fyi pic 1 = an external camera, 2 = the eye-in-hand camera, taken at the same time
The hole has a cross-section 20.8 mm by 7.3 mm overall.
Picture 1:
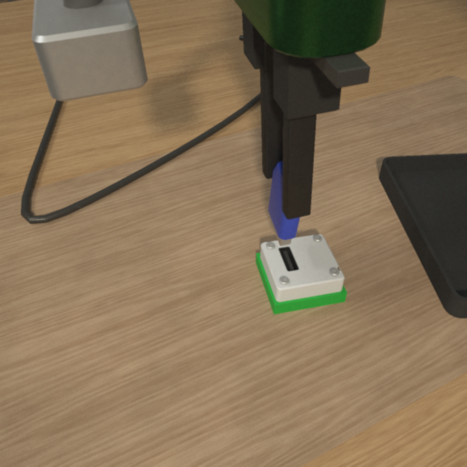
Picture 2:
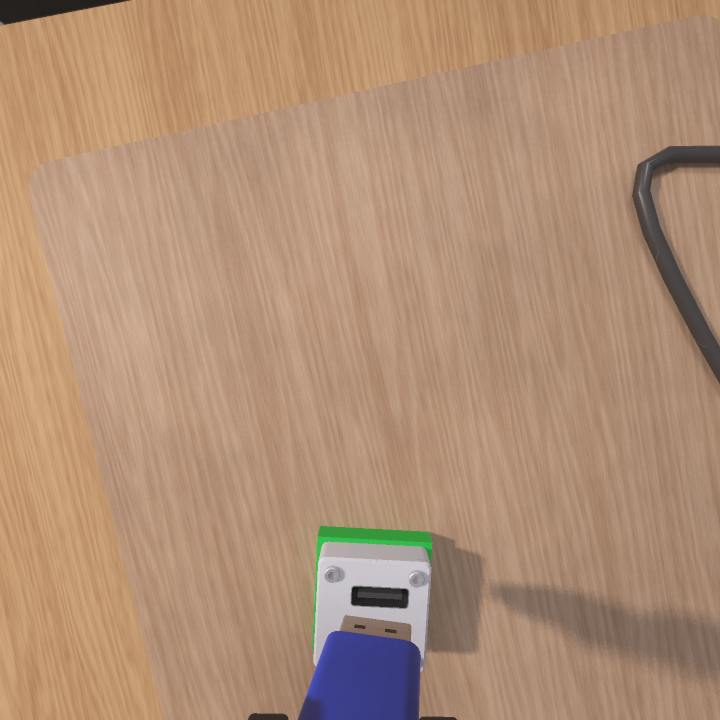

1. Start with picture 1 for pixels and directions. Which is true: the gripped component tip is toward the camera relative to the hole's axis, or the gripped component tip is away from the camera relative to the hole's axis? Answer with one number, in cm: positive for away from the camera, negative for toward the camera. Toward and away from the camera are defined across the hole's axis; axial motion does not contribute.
-0.47
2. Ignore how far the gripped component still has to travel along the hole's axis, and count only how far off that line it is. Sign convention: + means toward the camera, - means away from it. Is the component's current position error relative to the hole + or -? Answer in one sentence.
The error is +.
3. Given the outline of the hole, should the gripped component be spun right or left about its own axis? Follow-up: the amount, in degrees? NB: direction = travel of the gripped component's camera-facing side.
left, 2.0°
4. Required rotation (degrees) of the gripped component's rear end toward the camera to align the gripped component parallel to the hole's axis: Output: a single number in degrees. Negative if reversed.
-8.8
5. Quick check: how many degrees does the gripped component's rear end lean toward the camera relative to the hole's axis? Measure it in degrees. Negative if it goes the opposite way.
8.8
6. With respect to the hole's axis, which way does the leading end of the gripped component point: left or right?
left
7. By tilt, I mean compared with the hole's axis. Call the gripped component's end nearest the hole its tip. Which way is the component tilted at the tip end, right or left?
Left
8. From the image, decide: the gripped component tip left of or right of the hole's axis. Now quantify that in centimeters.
left, 0.66 cm
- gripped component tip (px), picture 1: [280, 231]
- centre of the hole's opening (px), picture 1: [288, 258]
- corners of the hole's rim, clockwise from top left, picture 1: [278, 248], [289, 246], [299, 269], [287, 271]
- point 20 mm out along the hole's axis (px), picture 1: [291, 235]
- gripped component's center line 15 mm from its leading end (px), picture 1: [283, 215]
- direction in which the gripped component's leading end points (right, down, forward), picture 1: [-0.04, 0.63, 0.78]
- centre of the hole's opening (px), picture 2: [379, 597]
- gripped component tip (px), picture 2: [376, 629]
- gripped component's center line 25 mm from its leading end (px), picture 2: [362, 706]
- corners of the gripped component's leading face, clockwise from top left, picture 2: [343, 614], [411, 623], [410, 645], [343, 636]
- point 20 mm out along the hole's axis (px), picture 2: [381, 638]
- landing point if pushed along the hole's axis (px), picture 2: [375, 576]
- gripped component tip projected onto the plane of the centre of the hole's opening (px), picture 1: [277, 263]
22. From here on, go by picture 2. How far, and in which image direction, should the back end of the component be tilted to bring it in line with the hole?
9.2° to the right
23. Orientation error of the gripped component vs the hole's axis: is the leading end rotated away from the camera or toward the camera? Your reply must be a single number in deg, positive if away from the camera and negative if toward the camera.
1.2
